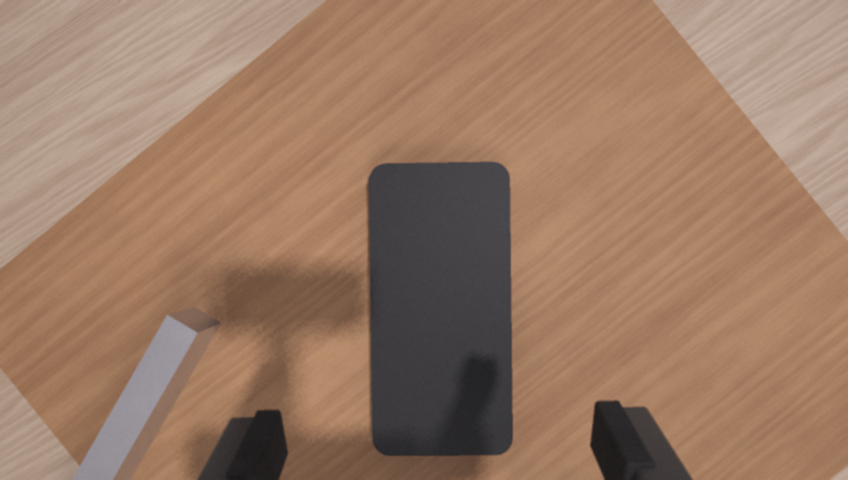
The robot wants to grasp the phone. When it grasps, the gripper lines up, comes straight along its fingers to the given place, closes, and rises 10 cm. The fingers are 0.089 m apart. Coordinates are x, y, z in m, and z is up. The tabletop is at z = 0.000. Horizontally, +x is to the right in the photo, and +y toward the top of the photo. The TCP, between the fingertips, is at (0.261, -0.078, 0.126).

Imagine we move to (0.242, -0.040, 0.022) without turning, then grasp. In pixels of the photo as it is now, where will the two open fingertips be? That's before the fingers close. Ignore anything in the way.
(310, 273) and (484, 268)

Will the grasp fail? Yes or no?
Yes

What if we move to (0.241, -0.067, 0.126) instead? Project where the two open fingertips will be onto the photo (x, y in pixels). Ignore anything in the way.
(215, 395) and (521, 387)

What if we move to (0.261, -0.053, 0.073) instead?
(325, 317) and (547, 310)
